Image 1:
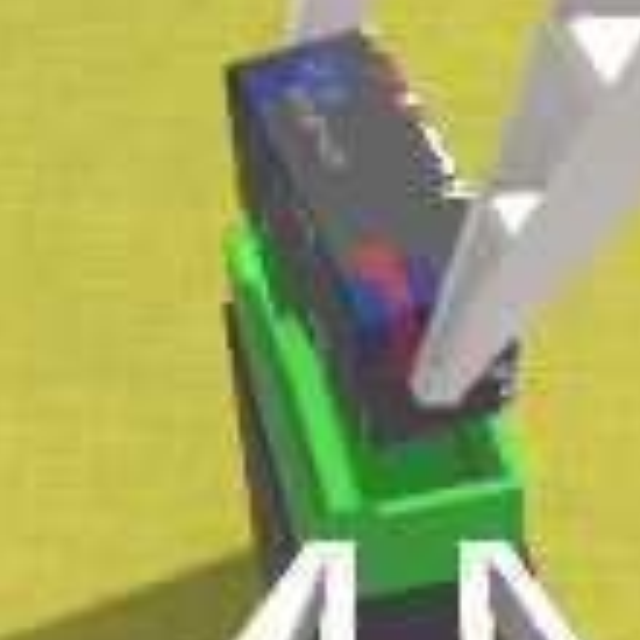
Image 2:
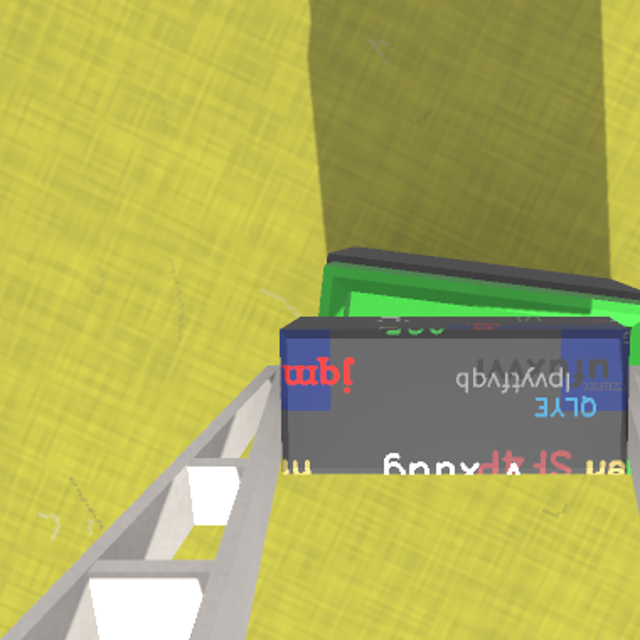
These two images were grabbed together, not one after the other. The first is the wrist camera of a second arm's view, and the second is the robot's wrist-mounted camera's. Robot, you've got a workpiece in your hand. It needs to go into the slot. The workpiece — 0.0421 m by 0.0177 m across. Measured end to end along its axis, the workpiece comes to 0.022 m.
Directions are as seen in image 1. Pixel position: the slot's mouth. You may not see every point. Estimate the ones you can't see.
(366, 349)
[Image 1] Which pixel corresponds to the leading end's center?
(371, 305)
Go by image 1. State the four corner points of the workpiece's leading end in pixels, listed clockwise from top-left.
(249, 208), (375, 172), (503, 409), (368, 452)
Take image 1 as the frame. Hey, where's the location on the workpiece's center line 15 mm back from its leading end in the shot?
(366, 209)
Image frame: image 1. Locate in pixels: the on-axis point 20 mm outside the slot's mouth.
(358, 228)
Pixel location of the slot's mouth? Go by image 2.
(481, 371)
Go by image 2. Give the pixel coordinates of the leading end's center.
(454, 379)
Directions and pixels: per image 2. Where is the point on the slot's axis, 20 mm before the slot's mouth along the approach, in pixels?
(484, 390)
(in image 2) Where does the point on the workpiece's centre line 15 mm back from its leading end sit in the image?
(454, 395)
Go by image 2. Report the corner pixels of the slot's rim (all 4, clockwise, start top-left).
(344, 291), (633, 328), (615, 449), (330, 414)
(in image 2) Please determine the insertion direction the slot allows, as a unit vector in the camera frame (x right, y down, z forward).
[0.00, -0.14, 0.99]
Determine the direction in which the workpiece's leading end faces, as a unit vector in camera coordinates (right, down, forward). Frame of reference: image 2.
[0.00, -0.14, 0.99]
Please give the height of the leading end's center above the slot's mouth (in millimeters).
12
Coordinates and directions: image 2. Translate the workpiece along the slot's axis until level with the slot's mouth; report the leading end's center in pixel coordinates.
(454, 369)
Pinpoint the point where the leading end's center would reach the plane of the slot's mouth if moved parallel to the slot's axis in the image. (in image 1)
(375, 373)
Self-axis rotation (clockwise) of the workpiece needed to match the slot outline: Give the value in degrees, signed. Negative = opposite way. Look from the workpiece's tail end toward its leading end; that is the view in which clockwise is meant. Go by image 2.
7
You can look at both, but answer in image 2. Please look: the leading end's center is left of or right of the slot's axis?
left
